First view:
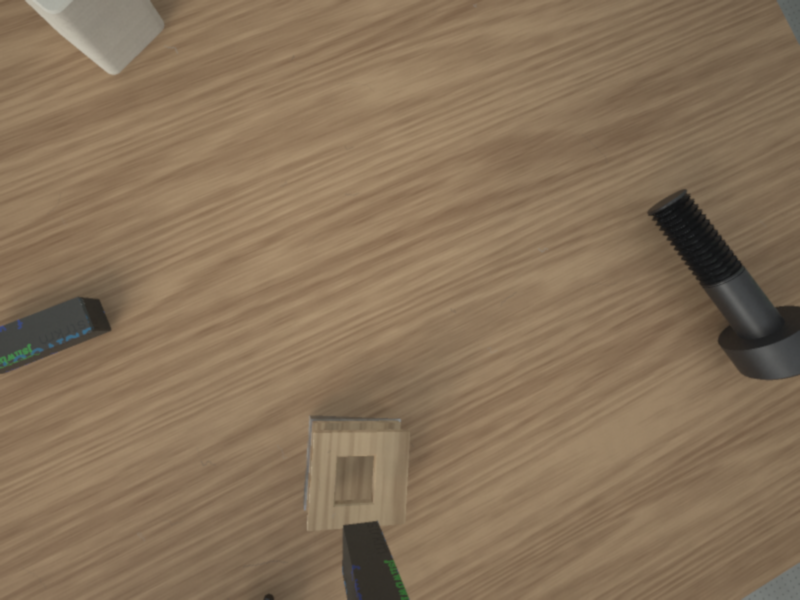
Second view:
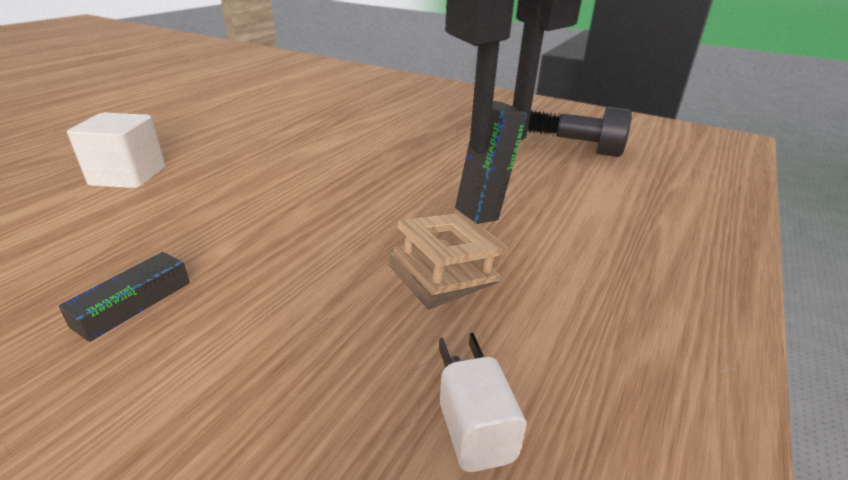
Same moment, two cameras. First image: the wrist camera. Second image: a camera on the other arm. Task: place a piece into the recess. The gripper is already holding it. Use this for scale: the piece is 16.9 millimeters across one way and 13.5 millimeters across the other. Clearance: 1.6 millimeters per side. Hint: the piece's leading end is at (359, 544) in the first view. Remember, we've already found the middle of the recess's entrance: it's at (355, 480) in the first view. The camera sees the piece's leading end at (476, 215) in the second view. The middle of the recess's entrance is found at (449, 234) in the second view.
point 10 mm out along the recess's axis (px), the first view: (359, 489)
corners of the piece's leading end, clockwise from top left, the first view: (344, 525), (375, 521), (374, 562), (344, 567)
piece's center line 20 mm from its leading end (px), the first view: (369, 577)
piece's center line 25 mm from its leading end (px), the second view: (488, 165)
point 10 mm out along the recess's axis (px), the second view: (453, 217)
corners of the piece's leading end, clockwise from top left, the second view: (456, 209), (475, 206), (495, 220), (477, 224)
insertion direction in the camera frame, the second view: [-0.17, 0.87, 0.47]
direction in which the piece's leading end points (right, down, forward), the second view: [-0.17, 0.87, 0.47]
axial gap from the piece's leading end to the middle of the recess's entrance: 19.3 mm
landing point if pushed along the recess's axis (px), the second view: (467, 250)
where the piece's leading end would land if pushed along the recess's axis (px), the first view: (352, 519)

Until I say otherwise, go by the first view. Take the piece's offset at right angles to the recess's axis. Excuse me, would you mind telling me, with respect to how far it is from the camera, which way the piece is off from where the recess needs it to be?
Too far from the camera

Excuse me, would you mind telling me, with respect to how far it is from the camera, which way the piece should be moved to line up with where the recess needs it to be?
Nearer the camera

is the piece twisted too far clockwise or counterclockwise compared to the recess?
counterclockwise

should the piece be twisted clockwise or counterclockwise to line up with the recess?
clockwise
